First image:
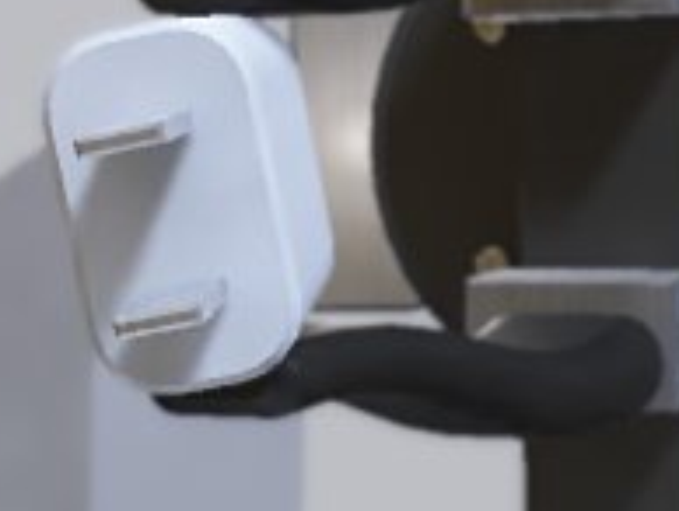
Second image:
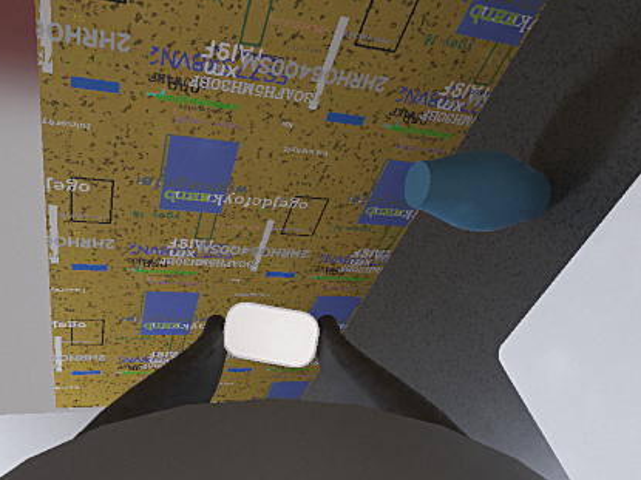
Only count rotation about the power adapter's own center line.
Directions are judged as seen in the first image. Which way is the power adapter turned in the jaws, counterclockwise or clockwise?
Counterclockwise

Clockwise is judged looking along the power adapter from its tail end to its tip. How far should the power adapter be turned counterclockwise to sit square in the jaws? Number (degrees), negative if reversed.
10

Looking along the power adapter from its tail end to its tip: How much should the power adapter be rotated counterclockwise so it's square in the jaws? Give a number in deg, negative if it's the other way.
10
